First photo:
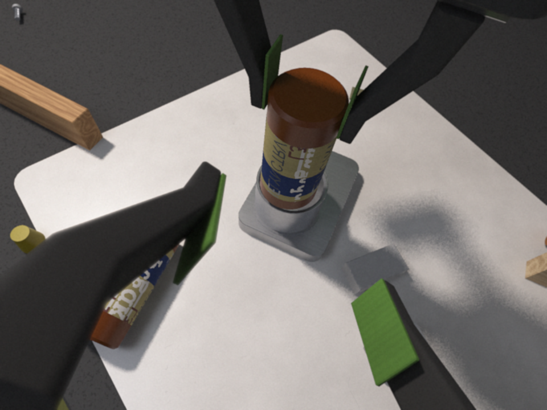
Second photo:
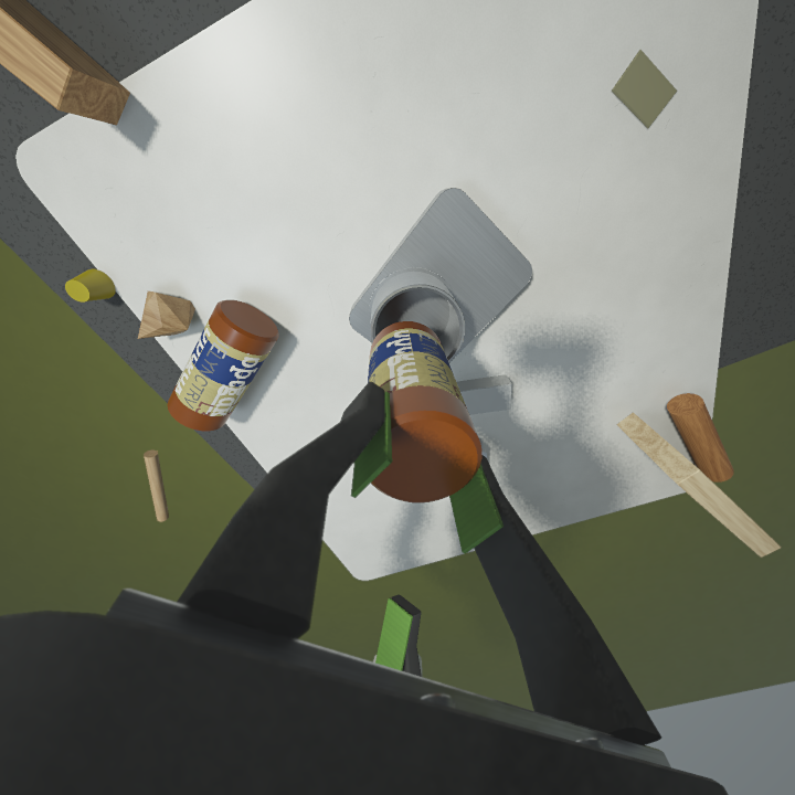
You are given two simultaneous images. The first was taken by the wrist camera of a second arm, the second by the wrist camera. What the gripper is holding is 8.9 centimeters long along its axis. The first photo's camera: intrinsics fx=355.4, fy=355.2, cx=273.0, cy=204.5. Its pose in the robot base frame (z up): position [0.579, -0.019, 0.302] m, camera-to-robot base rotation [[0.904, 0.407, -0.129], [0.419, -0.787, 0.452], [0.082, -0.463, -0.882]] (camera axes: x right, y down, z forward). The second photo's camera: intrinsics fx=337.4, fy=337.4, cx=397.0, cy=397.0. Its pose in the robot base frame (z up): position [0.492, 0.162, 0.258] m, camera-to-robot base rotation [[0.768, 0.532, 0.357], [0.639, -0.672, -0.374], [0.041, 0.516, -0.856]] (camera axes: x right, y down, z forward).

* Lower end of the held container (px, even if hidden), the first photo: (288, 185)
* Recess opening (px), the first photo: (292, 181)
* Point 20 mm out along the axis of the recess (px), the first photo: (296, 166)
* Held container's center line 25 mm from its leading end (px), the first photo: (292, 166)
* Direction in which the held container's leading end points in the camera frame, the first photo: [-0.08, 0.46, 0.88]
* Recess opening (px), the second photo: (417, 333)
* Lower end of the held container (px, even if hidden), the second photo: (406, 355)
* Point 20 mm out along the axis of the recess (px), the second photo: (421, 347)
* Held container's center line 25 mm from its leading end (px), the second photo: (409, 376)
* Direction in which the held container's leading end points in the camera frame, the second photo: [-0.04, -0.52, 0.86]
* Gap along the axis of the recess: 0.010 m
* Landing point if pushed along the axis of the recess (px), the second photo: (405, 347)
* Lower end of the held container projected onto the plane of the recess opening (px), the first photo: (286, 192)
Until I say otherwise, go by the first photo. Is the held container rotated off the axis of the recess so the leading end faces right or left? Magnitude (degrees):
0.0°
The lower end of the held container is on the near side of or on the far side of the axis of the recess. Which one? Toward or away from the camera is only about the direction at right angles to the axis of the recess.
Near side
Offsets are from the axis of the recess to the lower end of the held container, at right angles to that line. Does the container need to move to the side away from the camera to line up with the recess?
Yes
